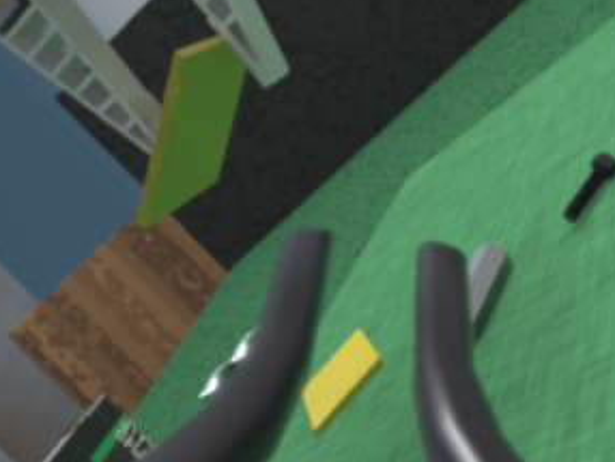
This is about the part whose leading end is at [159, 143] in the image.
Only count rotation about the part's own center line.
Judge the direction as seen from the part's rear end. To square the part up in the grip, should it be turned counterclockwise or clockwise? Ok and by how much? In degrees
counterclockwise, 29 degrees
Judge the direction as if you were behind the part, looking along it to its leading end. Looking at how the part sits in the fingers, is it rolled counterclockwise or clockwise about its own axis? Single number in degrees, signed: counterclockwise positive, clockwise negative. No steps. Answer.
-29
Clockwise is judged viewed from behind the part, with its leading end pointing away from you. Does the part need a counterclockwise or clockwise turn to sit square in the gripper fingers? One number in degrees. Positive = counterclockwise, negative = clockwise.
+29
